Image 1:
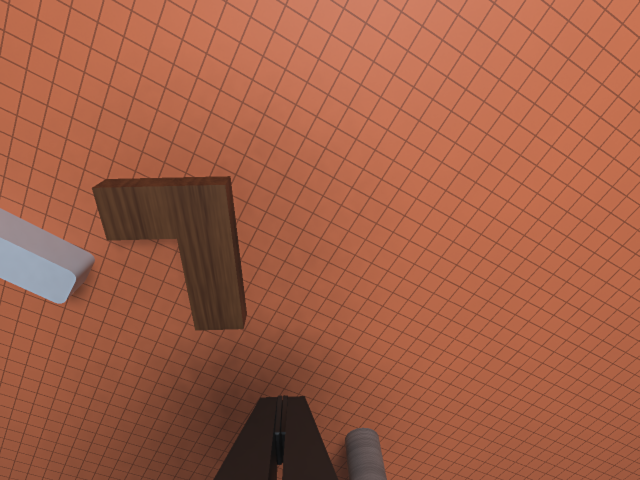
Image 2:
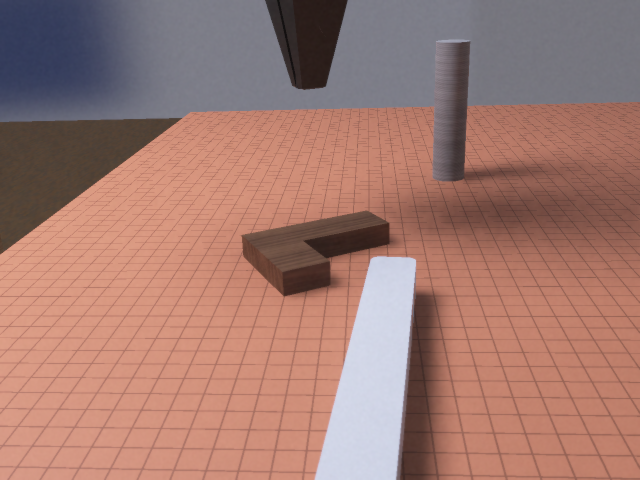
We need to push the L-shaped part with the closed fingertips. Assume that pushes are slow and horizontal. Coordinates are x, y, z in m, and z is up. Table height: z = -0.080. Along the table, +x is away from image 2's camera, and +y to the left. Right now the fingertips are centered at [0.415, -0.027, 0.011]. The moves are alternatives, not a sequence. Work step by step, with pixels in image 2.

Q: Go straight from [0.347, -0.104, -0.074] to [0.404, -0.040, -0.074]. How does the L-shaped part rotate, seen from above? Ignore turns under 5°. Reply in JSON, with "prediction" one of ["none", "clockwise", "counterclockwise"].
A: Center of mass: [310, 247]
Path: [448, 251] to [334, 221]
Looking along the push, its line passes 0.044 m right of the center of mass.
Pushing on the right turns it counterclockwise.
Answer: {"prediction": "counterclockwise"}

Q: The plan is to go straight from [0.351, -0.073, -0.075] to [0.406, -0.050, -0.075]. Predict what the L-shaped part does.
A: Center of mass: [310, 247]
Path: [392, 253] to [349, 221]
Looking along the push, its line passes 0.041 m right of the center of mass.
Pushing on the right turns it counterclockwise.
Answer: It slides, and turns counterclockwise by about 45° (seen from above).

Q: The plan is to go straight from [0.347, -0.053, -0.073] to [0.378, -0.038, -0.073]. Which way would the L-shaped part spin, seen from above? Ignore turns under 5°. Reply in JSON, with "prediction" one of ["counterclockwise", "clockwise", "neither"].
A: Center of mass: [310, 247]
Path: [358, 253] to [332, 234]
Looking along the push, its line passes 0.020 m right of the center of mass.
Pushing on the right turns it counterclockwise.
Answer: {"prediction": "counterclockwise"}

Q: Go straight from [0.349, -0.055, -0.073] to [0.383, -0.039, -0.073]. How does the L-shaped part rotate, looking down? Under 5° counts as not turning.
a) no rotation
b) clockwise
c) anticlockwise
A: Center of mass: [310, 247]
Path: [362, 250] to [332, 230]
Looking along the push, its line passes 0.023 m right of the center of mass.
Pushing on the right turns it counterclockwise.
Answer: c

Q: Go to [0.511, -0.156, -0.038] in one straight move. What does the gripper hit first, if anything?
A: Path of the gripper's tip: [309, 87] to [478, 127]
Height above the table: 0.091 m to 0.042 m
After 0.121 m, a finger hits the cylinder at [442, 42].
Answer: The cylinder

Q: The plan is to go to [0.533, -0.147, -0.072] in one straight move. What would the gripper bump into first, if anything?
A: Path of the gripper's tip: [309, 87] to [459, 162]
Height above the table: 0.091 m to 0.008 m
After 0.131 m, a finger hits the cylinder at [438, 62].
Answer: The cylinder

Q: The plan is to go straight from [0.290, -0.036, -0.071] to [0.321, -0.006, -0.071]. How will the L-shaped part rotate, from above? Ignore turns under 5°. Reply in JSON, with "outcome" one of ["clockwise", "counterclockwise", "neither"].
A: Center of mass: [310, 247]
Path: [331, 295] to [273, 271]
Looking along the push, its line passes 0.040 m left of the center of mass.
Pushing on the left turns it clockwise.
Answer: {"outcome": "clockwise"}

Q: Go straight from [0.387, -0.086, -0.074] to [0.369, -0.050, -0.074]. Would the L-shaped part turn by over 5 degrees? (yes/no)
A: Center of mass: [310, 247]
Path: [407, 228] to [351, 240]
Looking along the push, its line passes 0.001 m left of the center of mass.
That leaves almost no lever to turn it.
Answer: no
